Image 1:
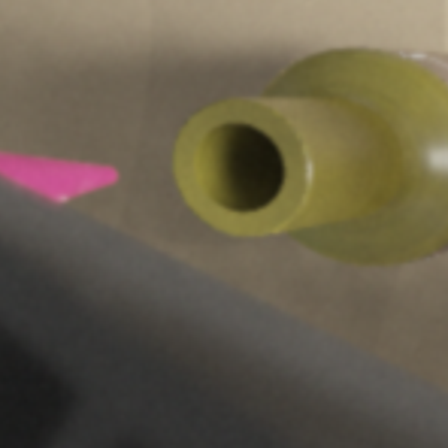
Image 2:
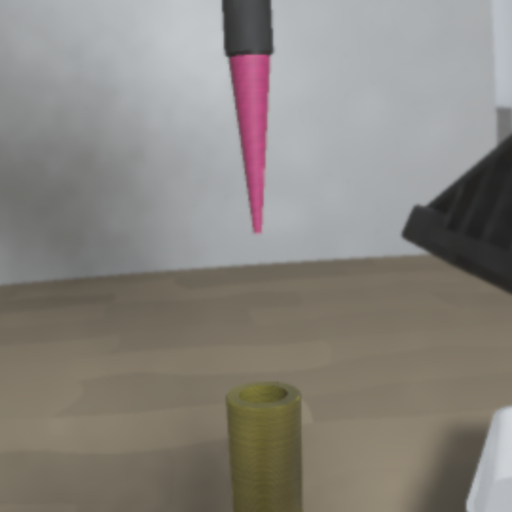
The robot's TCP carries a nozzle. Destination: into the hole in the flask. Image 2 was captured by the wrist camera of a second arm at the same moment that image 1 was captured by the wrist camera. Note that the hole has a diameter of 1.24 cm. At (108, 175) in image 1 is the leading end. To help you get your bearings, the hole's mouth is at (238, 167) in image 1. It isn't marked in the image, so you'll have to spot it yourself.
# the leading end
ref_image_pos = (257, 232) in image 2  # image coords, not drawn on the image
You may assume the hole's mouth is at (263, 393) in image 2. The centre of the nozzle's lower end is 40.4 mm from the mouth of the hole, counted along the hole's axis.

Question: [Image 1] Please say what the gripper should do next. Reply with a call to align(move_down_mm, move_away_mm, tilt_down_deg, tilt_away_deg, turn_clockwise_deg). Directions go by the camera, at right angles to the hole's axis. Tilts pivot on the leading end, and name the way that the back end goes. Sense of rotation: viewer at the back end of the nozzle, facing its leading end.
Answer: align(0.6, -0.5, 0, 0, 0)
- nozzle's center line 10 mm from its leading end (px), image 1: (70, 178)
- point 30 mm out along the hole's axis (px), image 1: (149, 176)
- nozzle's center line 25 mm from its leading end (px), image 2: (252, 127)
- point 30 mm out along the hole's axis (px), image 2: (258, 276)
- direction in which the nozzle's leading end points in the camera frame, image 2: [0.05, 0.96, 0.29]
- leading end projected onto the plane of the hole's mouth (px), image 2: (264, 392)
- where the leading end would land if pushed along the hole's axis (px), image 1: (234, 163)
